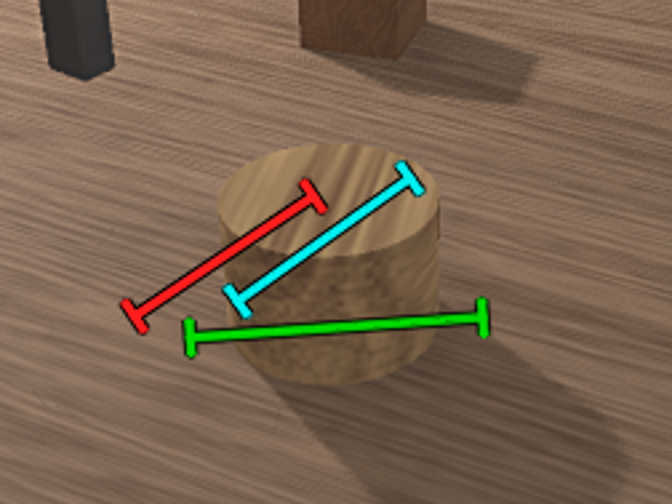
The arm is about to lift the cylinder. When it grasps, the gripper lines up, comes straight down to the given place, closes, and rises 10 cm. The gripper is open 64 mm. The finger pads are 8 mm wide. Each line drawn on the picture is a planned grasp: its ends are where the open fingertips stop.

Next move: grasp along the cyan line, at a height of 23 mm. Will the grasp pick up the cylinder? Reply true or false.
true
